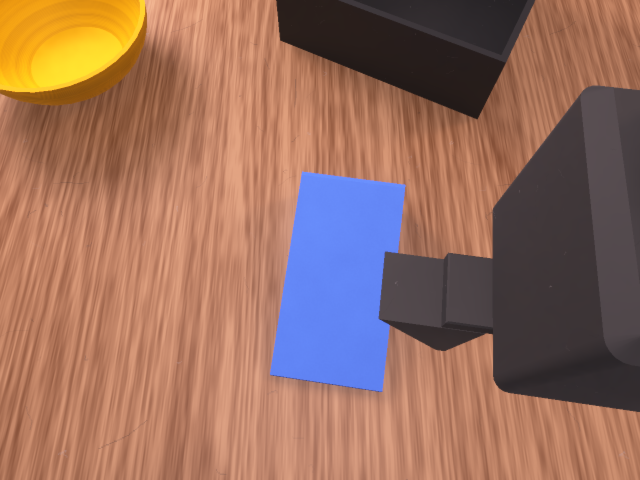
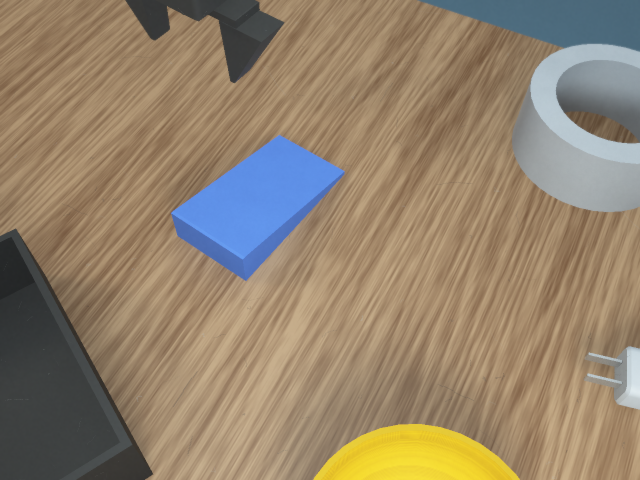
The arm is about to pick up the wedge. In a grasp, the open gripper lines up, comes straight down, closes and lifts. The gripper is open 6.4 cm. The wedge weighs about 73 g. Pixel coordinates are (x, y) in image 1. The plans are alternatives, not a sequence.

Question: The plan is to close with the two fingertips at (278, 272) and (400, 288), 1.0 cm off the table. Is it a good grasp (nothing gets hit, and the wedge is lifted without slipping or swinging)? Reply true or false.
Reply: true

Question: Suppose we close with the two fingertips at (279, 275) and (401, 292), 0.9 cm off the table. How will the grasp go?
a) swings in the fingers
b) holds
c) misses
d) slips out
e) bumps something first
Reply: b

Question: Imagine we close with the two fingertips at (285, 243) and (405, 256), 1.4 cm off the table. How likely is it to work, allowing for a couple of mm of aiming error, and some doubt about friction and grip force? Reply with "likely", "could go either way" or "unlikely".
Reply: likely

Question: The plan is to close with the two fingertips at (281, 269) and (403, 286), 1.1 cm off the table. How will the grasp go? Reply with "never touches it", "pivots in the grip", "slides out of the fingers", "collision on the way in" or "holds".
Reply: holds

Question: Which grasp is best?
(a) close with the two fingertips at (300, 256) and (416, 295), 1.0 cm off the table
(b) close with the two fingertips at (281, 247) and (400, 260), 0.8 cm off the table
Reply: (b)

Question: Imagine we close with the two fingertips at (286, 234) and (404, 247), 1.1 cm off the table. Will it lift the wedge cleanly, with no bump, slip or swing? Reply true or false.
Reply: true
